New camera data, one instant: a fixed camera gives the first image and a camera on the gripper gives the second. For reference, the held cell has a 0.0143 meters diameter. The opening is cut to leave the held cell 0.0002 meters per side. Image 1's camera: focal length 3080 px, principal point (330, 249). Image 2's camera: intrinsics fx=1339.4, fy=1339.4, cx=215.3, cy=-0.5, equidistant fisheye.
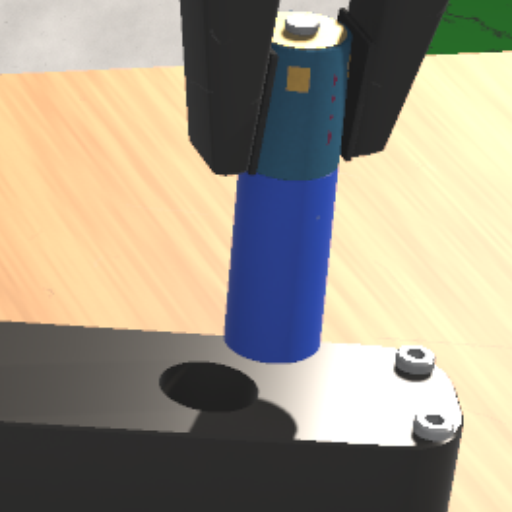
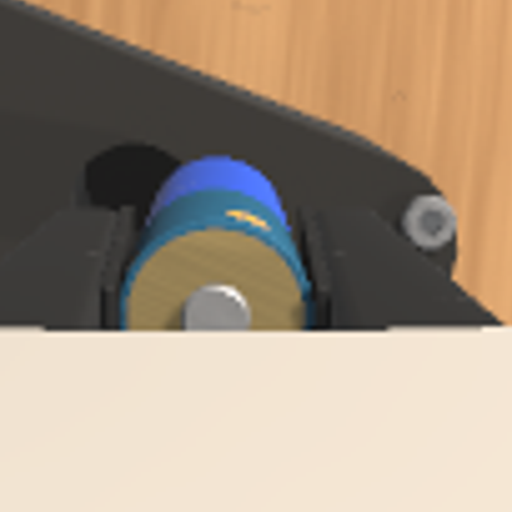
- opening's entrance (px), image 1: (208, 386)
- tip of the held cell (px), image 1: (271, 341)
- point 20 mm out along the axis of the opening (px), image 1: (225, 266)
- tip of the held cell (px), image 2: (216, 221)
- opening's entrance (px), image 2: (134, 207)
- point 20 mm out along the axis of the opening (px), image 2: (130, 236)
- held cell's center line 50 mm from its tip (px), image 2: (215, 316)
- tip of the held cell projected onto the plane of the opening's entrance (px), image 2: (214, 213)
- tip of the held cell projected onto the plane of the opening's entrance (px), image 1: (265, 380)

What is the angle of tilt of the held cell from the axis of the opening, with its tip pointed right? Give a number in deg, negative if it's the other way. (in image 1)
+3

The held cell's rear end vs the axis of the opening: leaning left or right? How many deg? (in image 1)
left, 3°

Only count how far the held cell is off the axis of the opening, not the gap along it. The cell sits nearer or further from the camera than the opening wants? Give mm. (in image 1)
Further, 4.1 mm.

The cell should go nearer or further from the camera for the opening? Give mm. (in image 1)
Nearer, 4.1 mm.

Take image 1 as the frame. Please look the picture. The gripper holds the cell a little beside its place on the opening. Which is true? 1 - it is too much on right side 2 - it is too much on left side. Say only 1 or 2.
1

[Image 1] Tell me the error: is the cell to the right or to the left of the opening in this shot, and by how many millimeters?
To the right, 8.2 millimeters
